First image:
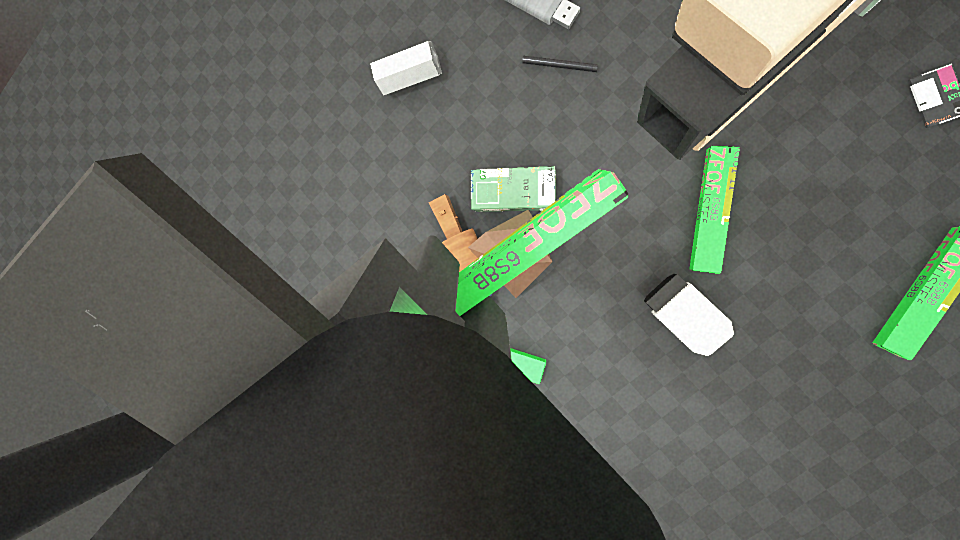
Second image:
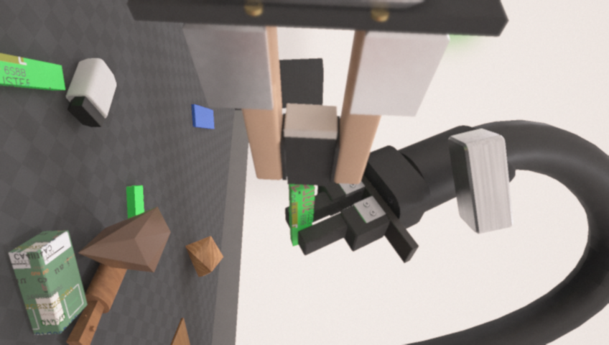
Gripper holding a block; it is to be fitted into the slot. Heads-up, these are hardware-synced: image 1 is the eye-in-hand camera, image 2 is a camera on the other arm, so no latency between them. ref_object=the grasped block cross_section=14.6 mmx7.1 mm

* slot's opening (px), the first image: (663, 126)
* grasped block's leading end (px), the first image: (614, 180)
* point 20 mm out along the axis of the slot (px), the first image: (595, 189)
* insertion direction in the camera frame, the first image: [0.70, -0.68, -0.23]
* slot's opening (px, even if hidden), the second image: (308, 173)
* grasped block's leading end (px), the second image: (301, 184)
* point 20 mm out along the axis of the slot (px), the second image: (307, 190)
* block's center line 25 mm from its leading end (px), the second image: (301, 207)
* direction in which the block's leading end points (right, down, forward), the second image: [0.02, -0.62, -0.78]
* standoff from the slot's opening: 15.1 mm
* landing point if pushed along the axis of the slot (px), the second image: (301, 171)
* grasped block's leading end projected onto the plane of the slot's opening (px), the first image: (664, 134)
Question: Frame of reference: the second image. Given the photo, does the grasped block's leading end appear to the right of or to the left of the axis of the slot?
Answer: left
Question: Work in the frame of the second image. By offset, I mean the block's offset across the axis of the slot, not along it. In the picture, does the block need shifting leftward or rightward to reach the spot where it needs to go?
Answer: It needs shifting rightward.
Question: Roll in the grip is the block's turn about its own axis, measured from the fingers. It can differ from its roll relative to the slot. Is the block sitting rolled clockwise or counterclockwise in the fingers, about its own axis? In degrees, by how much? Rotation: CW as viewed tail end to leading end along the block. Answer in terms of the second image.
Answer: 9° counterclockwise
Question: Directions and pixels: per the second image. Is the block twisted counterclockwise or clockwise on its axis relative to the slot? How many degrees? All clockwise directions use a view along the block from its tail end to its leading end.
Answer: 20° clockwise
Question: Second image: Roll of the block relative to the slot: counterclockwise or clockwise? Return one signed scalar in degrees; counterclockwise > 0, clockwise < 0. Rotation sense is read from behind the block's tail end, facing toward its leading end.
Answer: -20
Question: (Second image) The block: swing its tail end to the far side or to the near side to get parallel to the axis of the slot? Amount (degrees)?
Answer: 8° to the far side
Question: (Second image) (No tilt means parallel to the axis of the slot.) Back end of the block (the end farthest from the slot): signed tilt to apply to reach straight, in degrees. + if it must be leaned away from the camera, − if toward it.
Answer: 8°
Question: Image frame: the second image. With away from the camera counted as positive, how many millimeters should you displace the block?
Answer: -1.1 mm
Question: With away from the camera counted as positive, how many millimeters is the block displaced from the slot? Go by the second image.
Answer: 1.1 mm
